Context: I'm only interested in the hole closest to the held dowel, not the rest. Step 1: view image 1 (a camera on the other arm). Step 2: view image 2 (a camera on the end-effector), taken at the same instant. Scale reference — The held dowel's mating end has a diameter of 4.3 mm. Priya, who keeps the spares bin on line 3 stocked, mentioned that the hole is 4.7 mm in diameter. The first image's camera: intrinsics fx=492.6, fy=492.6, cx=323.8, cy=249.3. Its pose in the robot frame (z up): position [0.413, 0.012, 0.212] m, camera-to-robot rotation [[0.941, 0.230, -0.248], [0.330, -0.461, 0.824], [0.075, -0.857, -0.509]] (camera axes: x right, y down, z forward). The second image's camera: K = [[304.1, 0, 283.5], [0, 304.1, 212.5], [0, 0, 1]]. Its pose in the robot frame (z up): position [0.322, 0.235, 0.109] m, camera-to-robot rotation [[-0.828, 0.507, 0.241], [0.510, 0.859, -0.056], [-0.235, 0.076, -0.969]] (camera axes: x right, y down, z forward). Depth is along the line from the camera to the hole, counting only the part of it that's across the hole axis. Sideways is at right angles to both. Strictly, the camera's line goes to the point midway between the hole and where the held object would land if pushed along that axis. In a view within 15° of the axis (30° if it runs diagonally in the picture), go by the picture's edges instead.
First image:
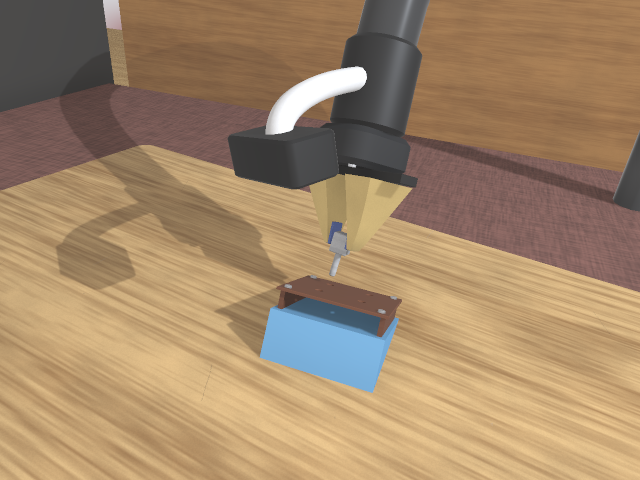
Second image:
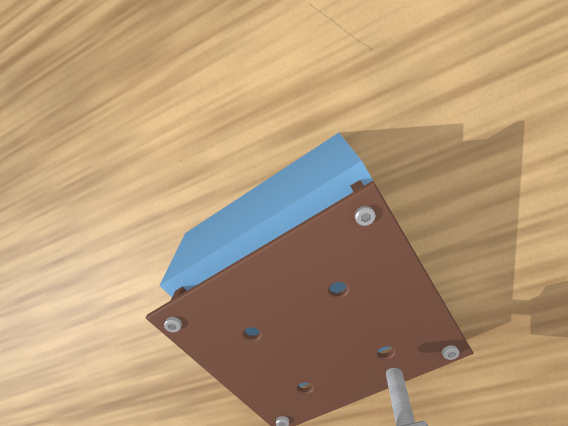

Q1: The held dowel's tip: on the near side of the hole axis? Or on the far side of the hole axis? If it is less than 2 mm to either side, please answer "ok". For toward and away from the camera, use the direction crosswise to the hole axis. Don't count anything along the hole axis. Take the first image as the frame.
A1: ok
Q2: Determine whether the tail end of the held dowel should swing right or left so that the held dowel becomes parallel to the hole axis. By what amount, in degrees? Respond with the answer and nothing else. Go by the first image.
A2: Left, 5.3°
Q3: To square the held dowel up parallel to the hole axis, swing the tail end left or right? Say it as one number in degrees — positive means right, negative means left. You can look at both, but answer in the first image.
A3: -5.3
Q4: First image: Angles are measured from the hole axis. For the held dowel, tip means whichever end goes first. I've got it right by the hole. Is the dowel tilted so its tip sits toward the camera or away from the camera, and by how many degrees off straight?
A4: Tip away from the camera, 4.2°
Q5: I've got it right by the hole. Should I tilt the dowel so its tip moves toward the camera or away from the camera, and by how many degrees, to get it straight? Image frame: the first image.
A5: Tip toward the camera, 4.2°
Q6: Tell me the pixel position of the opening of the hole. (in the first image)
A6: [330, 284]
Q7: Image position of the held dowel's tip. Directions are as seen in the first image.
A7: [331, 275]
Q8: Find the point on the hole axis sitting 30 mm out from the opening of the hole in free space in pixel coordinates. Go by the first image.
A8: [339, 242]
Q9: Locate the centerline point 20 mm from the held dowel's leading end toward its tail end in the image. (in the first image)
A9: [340, 248]
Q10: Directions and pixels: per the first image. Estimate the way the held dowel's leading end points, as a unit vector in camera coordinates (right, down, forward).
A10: [-0.29, 0.94, 0.19]
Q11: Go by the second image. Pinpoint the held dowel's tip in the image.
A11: [393, 370]
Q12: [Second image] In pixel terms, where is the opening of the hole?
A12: [386, 353]
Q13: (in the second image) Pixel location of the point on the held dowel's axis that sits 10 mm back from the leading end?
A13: [402, 408]
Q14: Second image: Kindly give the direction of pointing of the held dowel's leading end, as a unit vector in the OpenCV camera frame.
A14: [0.12, -0.44, 0.89]
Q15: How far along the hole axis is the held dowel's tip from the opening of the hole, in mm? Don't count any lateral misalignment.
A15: 6.3 mm
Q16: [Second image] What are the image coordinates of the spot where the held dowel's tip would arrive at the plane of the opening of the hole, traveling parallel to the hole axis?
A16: [386, 351]
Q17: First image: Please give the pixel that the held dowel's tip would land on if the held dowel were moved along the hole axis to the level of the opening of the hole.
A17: [329, 284]
